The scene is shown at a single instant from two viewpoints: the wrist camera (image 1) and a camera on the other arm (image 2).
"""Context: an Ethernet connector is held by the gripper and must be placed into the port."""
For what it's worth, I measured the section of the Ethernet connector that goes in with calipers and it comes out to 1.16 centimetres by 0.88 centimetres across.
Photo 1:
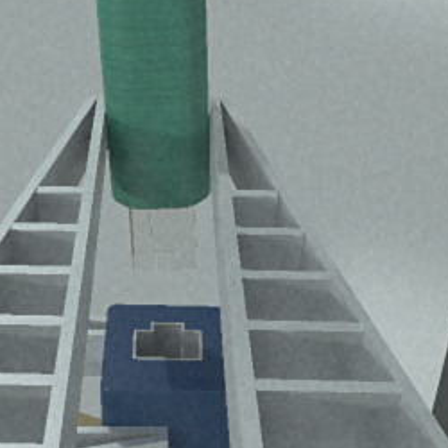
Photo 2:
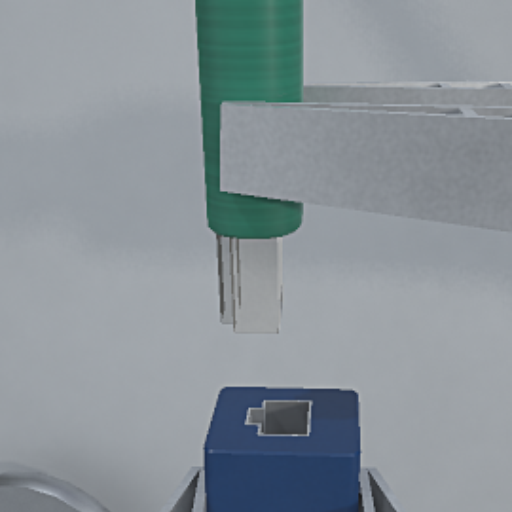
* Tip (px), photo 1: [164, 259]
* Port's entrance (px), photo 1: [167, 344]
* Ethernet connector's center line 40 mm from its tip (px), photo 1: [154, 61]
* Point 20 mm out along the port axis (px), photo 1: [169, 258]
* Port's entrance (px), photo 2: [285, 417]
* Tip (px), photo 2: [259, 318]
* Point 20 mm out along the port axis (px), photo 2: [286, 296]
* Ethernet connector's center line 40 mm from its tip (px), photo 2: [251, 27]
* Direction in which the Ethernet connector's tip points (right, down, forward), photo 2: [0.01, 0.85, 0.52]
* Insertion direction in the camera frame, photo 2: [0.00, 0.88, 0.47]
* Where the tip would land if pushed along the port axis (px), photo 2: [260, 419]
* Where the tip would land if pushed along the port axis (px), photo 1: [163, 330]
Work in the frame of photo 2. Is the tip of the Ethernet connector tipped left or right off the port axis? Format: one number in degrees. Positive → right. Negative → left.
1
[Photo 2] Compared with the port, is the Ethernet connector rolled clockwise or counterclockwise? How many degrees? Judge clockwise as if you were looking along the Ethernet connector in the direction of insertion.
0°
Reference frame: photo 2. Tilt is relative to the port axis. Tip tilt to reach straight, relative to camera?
3° toward the camera.
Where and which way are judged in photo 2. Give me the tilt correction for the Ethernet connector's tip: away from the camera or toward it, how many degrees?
Toward the camera, 3°
